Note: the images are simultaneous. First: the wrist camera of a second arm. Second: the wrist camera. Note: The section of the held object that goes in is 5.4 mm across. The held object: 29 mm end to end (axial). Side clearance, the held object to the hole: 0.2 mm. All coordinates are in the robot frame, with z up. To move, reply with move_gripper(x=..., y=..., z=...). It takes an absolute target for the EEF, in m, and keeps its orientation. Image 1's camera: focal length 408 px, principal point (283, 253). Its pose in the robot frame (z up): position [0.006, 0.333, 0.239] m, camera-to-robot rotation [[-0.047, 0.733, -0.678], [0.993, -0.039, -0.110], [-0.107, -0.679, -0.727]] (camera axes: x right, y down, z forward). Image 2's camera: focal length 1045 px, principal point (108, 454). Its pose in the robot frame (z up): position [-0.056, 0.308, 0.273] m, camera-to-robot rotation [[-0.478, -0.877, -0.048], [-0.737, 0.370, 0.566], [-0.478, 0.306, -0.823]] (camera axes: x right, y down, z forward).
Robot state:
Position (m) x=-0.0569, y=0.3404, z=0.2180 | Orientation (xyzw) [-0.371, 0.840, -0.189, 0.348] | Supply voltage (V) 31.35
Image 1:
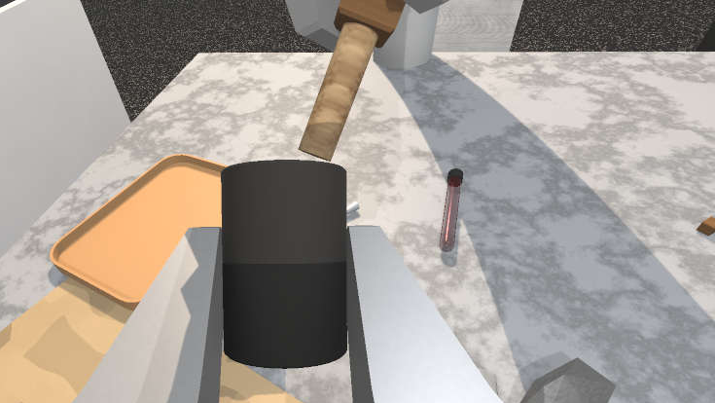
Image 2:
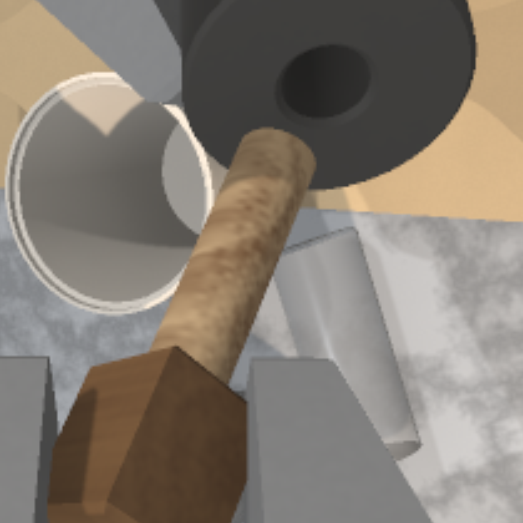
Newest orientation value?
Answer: [-0.371, 0.840, -0.189, 0.348]
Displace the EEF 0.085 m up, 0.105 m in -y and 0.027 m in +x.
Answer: move_gripper(x=-0.0299, y=0.2354, z=0.3030)
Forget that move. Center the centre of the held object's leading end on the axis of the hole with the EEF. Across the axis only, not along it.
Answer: move_gripper(x=-0.0564, y=0.3357, z=0.2187)
